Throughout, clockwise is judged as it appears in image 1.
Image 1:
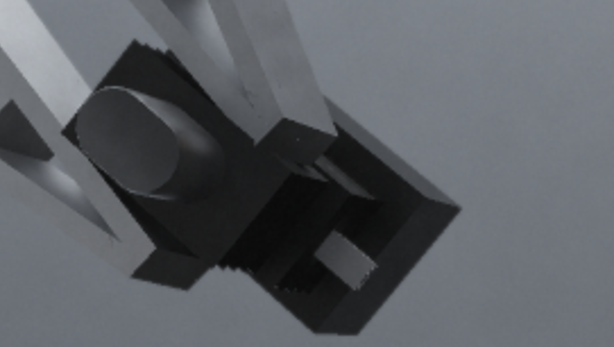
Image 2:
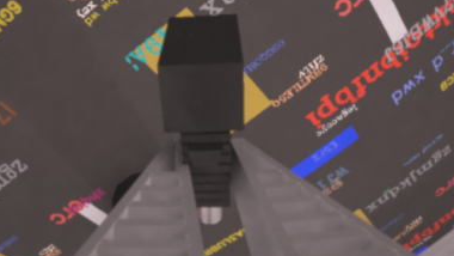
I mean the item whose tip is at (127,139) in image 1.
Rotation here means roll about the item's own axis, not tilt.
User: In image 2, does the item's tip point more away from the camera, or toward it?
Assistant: Away
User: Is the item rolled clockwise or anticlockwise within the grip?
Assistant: Anticlockwise
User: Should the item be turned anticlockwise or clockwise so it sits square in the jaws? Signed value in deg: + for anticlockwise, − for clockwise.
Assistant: -7
